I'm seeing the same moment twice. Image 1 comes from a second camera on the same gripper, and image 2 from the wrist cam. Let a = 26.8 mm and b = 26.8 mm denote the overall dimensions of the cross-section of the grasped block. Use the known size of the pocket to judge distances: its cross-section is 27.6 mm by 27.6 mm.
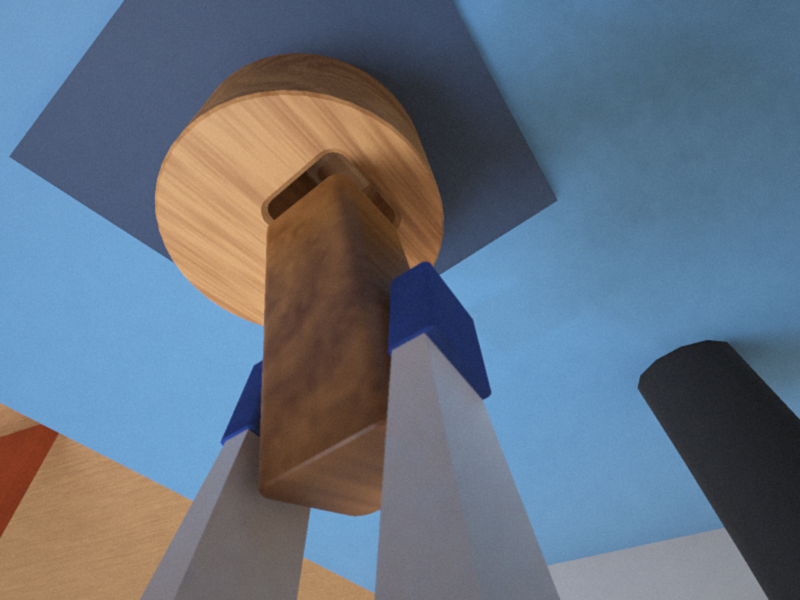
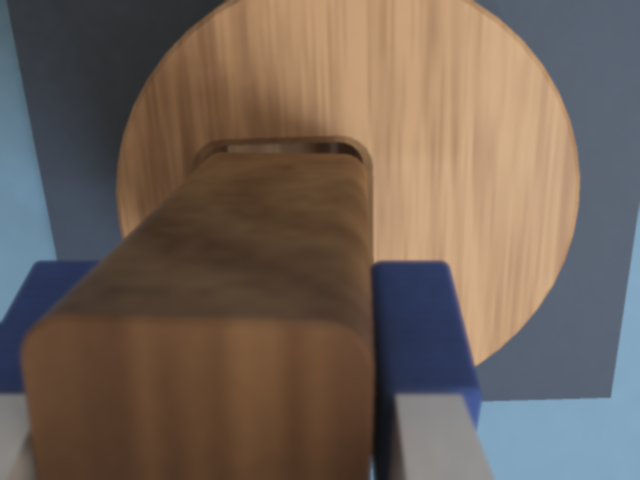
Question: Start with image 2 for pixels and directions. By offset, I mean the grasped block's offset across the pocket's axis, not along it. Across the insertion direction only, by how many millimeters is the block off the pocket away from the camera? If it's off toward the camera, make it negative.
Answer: -1 mm

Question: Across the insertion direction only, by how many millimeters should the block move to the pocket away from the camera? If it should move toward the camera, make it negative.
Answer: +1 mm

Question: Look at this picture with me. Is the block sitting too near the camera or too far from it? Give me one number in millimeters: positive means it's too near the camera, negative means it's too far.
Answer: +1 mm

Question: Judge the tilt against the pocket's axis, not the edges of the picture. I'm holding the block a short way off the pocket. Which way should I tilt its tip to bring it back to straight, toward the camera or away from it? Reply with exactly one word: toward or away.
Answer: toward

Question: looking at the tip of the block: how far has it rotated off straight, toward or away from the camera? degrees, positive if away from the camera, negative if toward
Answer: +5°

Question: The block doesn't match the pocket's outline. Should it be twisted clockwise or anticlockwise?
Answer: anticlockwise

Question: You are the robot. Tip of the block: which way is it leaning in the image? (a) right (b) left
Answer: a

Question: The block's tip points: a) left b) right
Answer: b
